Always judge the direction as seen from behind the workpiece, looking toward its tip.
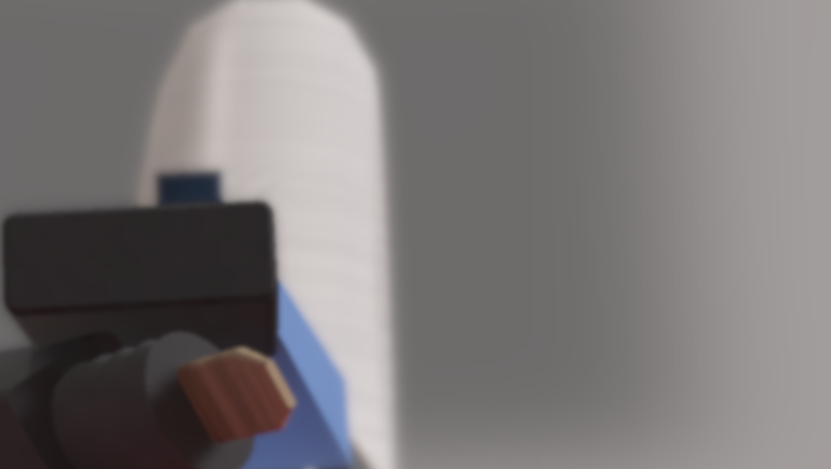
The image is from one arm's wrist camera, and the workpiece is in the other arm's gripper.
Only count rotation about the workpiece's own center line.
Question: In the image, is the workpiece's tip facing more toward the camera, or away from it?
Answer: toward
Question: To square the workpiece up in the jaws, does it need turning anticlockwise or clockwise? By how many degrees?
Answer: anticlockwise, 31°
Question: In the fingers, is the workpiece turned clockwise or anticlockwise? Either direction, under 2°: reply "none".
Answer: clockwise
